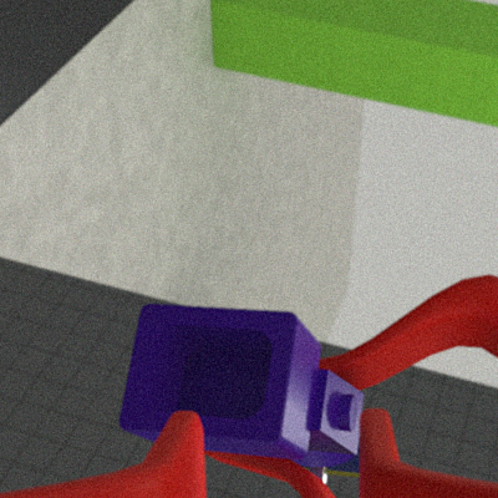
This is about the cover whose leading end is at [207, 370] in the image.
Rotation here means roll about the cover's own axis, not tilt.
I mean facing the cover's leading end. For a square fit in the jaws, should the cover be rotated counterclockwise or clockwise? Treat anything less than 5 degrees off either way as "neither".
Clockwise
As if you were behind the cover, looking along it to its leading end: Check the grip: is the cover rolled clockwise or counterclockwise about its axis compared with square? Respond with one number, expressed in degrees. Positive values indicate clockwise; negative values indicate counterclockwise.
10
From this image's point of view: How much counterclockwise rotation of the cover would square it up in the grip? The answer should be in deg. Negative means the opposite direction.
-10
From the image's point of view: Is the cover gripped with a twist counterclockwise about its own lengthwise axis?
Yes
